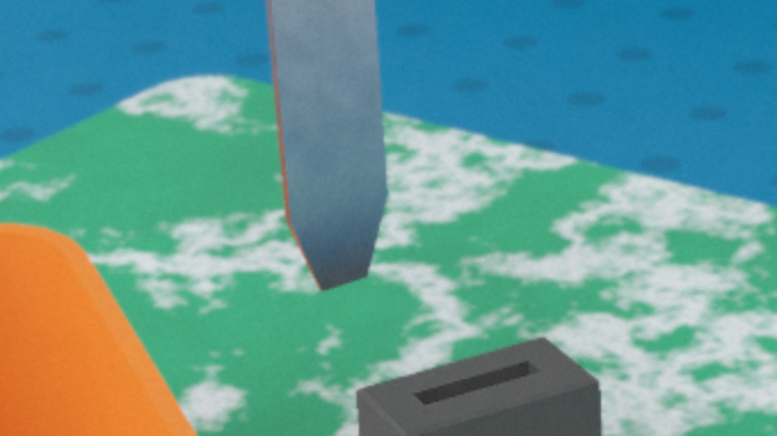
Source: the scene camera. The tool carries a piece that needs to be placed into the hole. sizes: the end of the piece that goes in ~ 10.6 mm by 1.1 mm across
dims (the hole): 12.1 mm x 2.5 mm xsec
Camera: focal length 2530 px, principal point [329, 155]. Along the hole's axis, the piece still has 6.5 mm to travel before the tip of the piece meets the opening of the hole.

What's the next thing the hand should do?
Roll the piece 6° clockwise, as seen from its top. Shift the piece 12 mm right and 9 mm closer to the camera. Then slide it straight in.
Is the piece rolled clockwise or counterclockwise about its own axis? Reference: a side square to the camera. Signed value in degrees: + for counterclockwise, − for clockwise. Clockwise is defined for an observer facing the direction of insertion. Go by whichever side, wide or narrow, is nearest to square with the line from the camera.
+29
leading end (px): [343, 283]
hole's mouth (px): [477, 382]
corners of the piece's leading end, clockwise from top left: [319, 289], [364, 275], [367, 276], [322, 291]
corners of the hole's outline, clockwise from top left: [412, 393], [528, 360], [541, 371], [424, 405]
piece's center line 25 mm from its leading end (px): [323, 37]
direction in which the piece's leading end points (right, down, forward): [0.07, 0.92, 0.39]
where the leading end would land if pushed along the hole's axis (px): [348, 344]
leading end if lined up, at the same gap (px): [473, 319]
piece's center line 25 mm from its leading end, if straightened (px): [323, 37]
